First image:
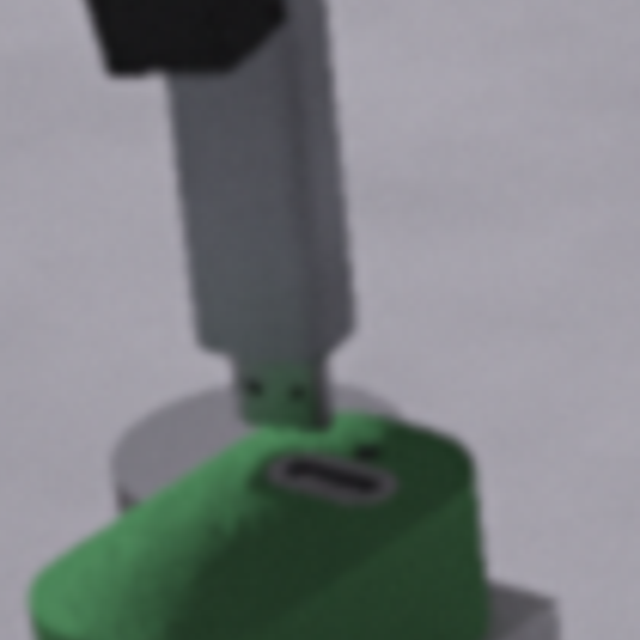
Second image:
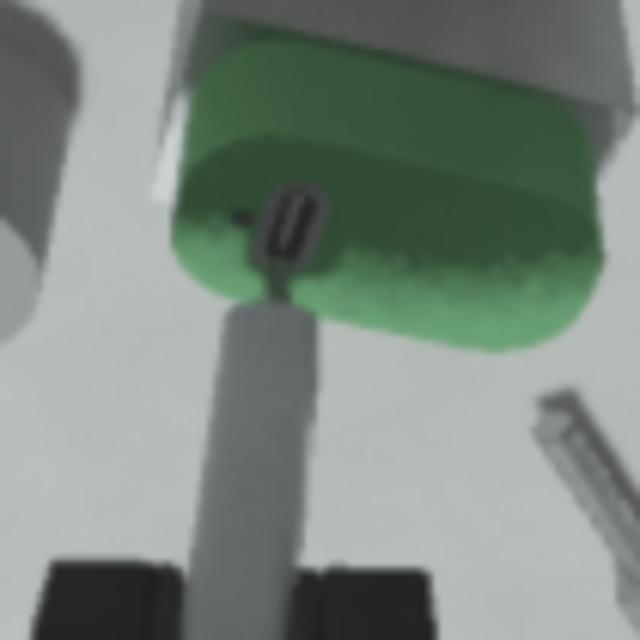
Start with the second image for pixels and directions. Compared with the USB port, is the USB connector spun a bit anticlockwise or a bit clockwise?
anticlockwise

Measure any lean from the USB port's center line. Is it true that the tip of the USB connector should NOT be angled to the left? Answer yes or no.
no

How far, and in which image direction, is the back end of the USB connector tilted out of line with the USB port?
2° to the left

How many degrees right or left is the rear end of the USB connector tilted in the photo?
2° left.

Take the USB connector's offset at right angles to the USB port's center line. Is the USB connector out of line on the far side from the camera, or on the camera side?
On the far side from the camera, 3.8 mm.
